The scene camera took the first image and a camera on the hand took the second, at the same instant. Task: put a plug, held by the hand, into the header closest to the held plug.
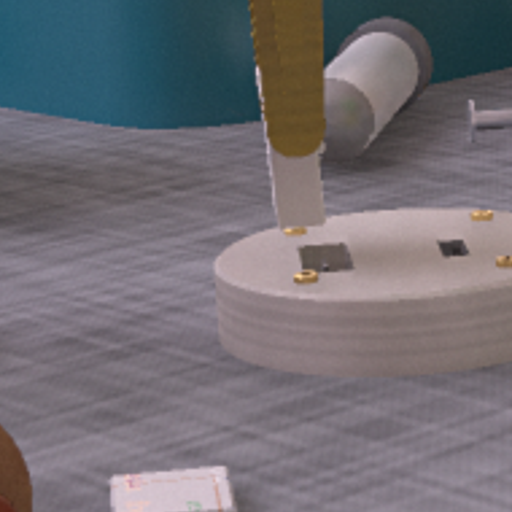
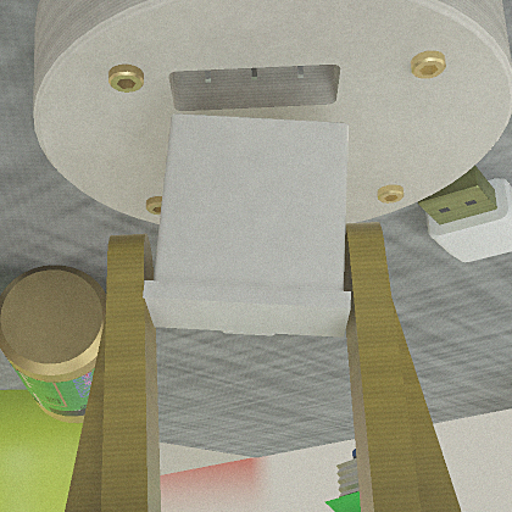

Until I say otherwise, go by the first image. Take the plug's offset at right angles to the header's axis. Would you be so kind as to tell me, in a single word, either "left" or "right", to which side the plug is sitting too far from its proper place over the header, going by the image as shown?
left
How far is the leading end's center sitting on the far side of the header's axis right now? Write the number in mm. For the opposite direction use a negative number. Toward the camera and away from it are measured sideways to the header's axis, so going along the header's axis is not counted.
0.0
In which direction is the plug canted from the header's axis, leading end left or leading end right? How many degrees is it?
Right, 2°
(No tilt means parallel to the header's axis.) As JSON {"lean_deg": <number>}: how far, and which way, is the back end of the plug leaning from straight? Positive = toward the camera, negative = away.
{"lean_deg": 7}
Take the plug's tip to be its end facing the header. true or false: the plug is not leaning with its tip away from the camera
false
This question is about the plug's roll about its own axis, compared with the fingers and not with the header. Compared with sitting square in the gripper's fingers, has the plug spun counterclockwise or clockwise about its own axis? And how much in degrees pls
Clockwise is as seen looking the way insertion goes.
0°
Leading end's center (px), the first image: [298, 208]
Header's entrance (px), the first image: [325, 258]
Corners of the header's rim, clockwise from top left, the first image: [297, 246], [346, 242], [354, 270], [303, 274]
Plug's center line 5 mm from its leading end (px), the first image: [295, 182]
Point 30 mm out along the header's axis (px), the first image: [314, 93]
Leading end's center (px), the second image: [260, 136]
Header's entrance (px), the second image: [255, 88]
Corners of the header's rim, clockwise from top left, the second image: [167, 71], [341, 63], [335, 104], [174, 111]
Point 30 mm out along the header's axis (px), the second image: [268, 307]
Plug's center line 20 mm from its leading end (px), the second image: [249, 287]
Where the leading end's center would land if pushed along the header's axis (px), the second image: [255, 69]
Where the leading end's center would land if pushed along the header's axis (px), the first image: [302, 259]
